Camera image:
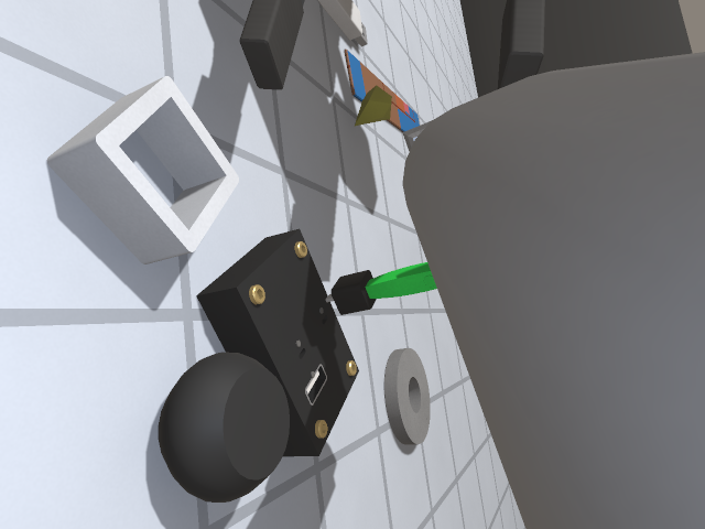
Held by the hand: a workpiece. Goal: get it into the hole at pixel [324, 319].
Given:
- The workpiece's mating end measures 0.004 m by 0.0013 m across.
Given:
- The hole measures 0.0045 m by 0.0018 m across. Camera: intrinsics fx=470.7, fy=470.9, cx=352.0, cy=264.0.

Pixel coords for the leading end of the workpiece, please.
[328, 298]
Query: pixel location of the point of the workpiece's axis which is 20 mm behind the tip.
[382, 286]
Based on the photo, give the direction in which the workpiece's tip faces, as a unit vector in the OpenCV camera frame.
[-0.88, 0.22, 0.42]
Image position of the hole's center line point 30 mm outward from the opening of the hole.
[406, 306]
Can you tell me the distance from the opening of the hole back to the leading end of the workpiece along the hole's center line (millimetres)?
4.6
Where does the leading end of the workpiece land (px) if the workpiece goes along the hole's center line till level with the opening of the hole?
[316, 300]
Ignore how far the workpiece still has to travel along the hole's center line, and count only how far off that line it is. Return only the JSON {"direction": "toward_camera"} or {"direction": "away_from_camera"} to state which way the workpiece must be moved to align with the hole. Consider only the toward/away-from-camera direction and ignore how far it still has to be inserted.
{"direction": "away_from_camera"}
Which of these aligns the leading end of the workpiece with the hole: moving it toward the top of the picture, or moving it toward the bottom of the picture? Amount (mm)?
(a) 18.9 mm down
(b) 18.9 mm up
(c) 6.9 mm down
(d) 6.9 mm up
c
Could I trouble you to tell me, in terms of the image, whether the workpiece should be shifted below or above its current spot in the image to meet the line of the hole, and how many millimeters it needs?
Below, 6.9 mm
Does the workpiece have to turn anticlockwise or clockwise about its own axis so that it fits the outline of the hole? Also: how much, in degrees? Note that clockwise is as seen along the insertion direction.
Hard to tell from this view: somewhere between 25.0 degrees clockwise and 17.0 degrees anticlockwise. A closer look or another angle would help.
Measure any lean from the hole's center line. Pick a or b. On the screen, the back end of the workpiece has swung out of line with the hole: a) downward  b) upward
b
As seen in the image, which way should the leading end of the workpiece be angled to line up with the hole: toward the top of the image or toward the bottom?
top
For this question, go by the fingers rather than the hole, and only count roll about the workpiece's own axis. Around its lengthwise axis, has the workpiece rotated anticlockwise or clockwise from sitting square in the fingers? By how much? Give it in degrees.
Can't tell exactly from this view: somewhere between 13.0 degrees clockwise and 29.0 degrees anticlockwise. A closer look or another angle would help.
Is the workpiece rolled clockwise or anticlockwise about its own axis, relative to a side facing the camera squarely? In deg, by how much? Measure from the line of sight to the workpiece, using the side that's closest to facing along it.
Unclear from this view: somewhere between 9.0 degrees anticlockwise and 52.0 degrees anticlockwise. I'd look again from closer, or from another side.
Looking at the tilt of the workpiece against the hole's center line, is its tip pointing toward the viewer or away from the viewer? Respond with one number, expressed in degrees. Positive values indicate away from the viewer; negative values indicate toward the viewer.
0.4
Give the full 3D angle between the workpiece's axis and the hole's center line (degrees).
2.1
